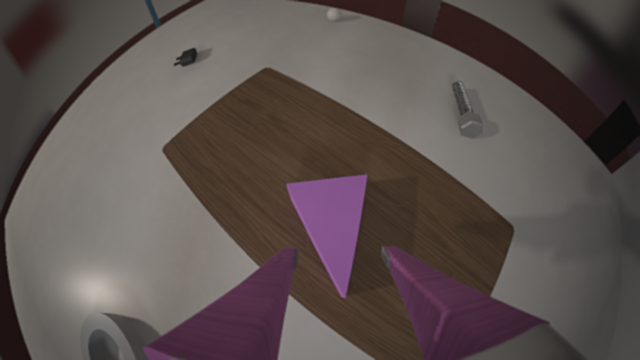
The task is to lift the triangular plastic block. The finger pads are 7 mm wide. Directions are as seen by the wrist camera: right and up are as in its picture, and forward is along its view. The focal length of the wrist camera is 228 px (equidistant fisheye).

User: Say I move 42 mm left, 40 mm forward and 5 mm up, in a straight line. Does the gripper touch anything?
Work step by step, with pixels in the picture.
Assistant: Path of the gripper's tip: (340, 252) to (277, 229)
Height above the table: 79 mm to 46 mm
Nothing is in the way.
Answer: No.
